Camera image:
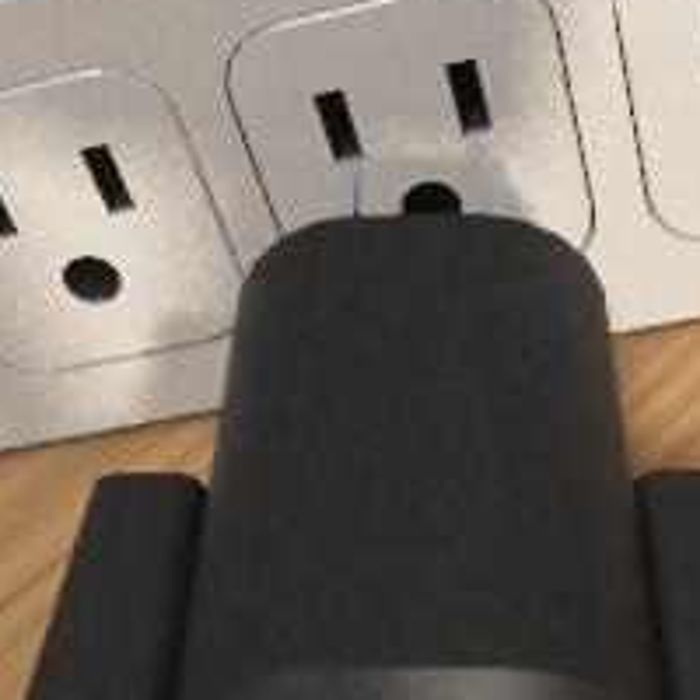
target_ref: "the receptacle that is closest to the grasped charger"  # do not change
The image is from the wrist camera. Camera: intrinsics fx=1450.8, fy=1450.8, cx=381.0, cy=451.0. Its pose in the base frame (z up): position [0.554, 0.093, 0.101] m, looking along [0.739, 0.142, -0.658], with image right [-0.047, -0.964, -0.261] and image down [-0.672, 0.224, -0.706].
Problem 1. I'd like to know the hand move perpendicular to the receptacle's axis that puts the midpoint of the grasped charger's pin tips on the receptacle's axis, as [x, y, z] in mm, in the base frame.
[0.0, 0.4, 0.7]

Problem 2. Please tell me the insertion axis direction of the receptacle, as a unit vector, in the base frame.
[1.00, -0.07, 0.00]

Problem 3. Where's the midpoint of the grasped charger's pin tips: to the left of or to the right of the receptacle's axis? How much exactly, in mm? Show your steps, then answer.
Tip at [422, 236], receptacle at [416, 158]
Gap along the axis ≈ 12.2 mm
Pushed straight in, it lands at [422, 163]
Its miss has a component of 6.2 px to the right
Scale that way ≈ 10.34 px/mm
Offset = 6.2 / 10.34 = 0.6 mm
Answer: right, 0.6 mm

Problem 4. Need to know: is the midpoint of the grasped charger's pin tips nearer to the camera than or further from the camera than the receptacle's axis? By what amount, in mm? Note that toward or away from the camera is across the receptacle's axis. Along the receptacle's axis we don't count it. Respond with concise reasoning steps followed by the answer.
Tip at [422, 236], receptacle at [416, 158]
Gap along the axis ≈ 12.2 mm
Pushed straight in, it lands at [422, 163]
Its miss has a component of 5.0 px further from the camera
Scale that way ≈ 8.94 px/mm
Offset = 5.0 / 8.94 = 0.6 mm
Answer: further, 0.6 mm

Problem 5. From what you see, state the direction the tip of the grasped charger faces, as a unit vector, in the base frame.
[1.00, -0.07, 0.00]

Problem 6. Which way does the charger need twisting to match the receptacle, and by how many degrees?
Counterclockwise, 14°

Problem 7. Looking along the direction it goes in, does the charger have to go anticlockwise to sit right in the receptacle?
Yes

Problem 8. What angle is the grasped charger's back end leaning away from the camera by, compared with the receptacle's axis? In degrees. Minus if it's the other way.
0

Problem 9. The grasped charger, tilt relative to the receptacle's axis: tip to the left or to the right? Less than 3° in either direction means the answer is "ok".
ok

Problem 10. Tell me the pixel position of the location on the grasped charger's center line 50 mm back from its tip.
[419, 676]

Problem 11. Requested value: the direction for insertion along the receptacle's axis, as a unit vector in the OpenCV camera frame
[0.02, -0.69, 0.73]

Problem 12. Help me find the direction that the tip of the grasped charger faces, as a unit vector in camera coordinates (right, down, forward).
[0.02, -0.69, 0.73]

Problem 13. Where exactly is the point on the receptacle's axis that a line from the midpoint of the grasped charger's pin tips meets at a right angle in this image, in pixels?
[415, 231]
